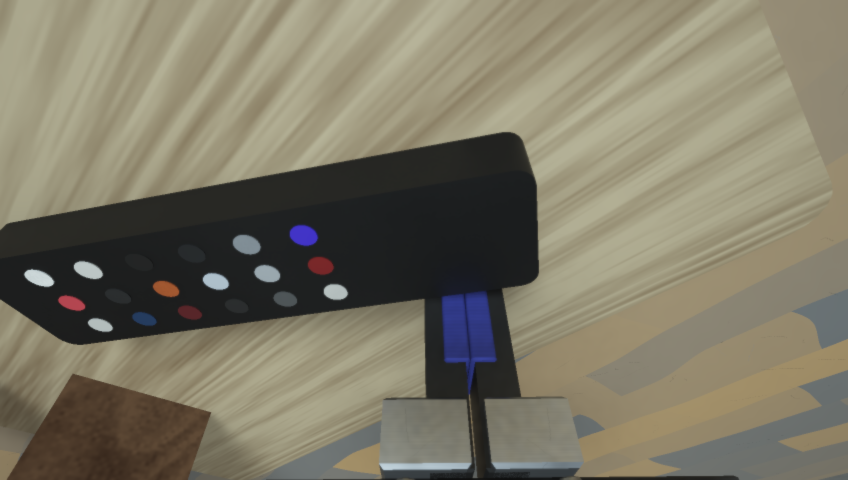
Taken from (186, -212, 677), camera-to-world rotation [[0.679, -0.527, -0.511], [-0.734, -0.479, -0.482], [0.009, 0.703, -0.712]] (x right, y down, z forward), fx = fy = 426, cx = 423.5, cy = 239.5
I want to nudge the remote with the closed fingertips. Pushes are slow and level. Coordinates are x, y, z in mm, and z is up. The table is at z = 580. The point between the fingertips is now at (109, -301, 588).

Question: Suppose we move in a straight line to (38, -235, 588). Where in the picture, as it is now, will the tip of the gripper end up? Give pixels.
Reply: (183, 314)

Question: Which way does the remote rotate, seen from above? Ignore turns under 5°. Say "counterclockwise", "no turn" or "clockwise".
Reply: no turn
